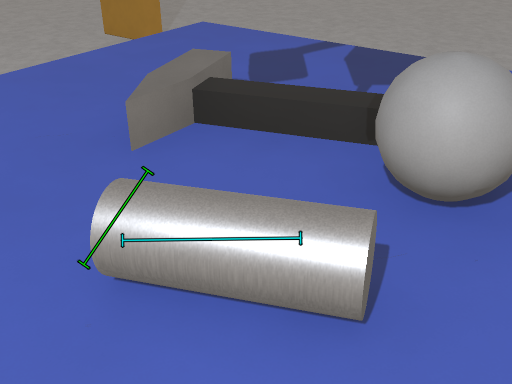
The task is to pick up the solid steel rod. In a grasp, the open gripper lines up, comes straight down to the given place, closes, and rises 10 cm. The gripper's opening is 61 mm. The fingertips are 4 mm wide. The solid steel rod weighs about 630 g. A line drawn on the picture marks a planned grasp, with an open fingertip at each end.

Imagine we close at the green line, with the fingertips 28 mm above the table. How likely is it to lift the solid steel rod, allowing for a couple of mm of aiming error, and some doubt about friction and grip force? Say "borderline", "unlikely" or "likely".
unlikely
